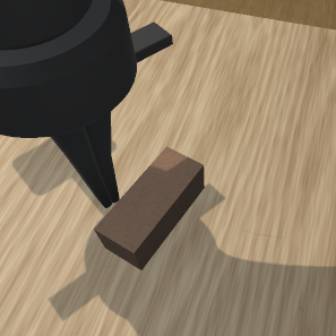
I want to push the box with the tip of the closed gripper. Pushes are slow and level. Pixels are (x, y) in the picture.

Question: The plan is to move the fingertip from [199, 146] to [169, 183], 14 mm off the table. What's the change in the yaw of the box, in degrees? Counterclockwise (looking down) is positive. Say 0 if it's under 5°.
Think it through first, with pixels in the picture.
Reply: In the picture, it goes mostly down.
The center of mass is at [154, 206].
The push's line passes through the center of mass.
Pushing down, through the center of mass, slides it with almost no turn.
Answer: 0
